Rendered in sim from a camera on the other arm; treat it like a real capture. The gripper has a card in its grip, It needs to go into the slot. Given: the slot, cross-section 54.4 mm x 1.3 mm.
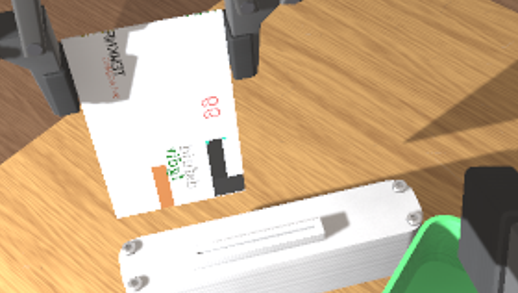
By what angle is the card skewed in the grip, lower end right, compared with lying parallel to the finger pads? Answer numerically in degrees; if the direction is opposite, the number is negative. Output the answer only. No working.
0
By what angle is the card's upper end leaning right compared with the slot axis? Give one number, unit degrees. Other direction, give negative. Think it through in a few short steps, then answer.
Lower end at (181, 203)
50 mm back along its center line: (160, 109)
If it were straight, that would be at (162, 121)
The difference has a component of 0.0 px right
At about 2.77 px/mm, that's 0.0 / 2.77 = 0.0 mm
Its upper end leans asin(0.0 / 50) = 0° that way
So: 0
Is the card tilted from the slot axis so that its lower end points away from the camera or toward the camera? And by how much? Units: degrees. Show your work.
If it were straight, the card would be seen about 38° from end-on
It's seen about 45° from end-on
Its upper end leans 45 - 38 = 7° away from the camera, so its lower end points toward the camera
So: Toward, 7°
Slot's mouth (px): (256, 239)
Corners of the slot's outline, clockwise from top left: (199, 251), (312, 225), (313, 227), (199, 254)
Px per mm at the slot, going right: 2.2
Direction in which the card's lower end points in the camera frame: [0.07, 0.68, 0.73]
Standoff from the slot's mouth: 32.0 mm
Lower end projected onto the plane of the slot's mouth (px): (191, 246)
